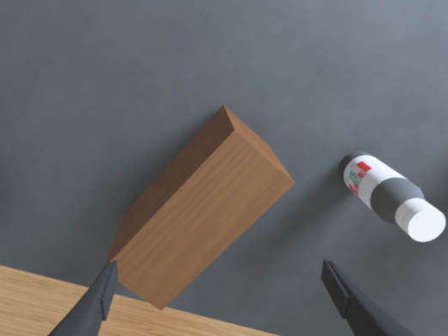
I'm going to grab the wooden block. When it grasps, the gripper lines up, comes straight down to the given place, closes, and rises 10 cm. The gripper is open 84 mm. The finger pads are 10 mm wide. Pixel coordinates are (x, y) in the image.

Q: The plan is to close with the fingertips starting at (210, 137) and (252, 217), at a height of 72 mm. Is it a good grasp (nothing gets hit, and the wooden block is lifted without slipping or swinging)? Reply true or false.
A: false
